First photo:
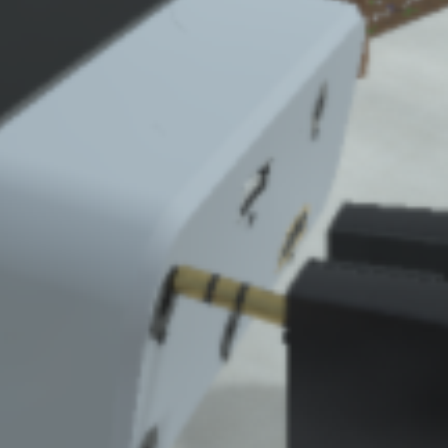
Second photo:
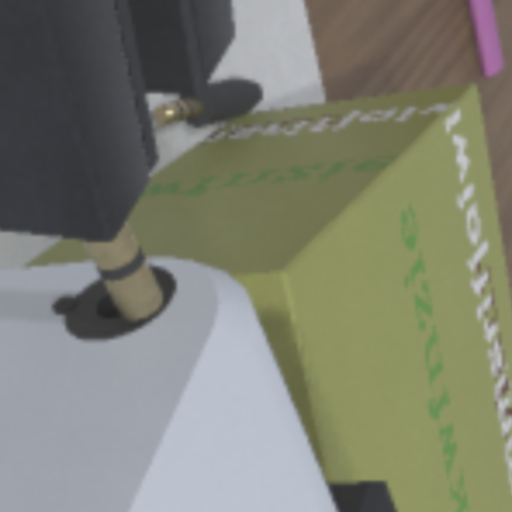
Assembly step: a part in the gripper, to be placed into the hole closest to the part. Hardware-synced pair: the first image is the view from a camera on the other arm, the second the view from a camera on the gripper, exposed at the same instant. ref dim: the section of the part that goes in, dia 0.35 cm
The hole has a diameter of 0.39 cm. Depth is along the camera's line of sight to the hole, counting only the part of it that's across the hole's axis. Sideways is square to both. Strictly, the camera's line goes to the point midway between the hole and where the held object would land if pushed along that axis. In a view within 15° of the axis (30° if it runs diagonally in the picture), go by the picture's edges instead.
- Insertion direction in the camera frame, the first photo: [-0.91, -0.34, 0.26]
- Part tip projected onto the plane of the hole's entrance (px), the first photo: [173, 277]
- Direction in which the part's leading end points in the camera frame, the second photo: [0.28, 0.66, 0.70]
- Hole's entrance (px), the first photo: [165, 302]
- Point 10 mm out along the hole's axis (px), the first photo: [248, 329]
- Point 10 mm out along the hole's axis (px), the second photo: [66, 192]
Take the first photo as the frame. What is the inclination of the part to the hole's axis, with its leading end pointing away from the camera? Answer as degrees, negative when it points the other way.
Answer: -1.2
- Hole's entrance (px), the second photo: [120, 302]
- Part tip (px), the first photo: [174, 277]
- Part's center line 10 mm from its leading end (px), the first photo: [258, 303]
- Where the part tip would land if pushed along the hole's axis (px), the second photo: [144, 311]
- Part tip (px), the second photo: [144, 309]
